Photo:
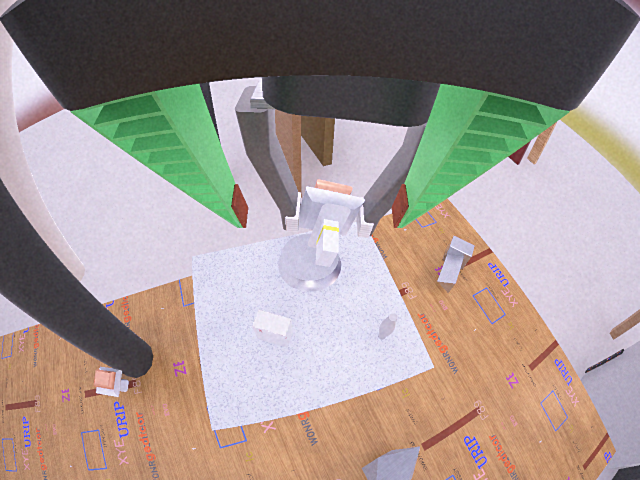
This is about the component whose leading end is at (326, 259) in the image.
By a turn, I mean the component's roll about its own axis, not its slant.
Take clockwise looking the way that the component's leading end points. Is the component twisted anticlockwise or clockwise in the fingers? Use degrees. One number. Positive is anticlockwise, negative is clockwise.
+10
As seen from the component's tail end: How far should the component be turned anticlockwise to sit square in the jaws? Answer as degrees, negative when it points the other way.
-10
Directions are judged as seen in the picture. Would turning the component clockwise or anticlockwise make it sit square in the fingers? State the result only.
anticlockwise
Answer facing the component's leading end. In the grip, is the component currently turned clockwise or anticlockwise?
clockwise
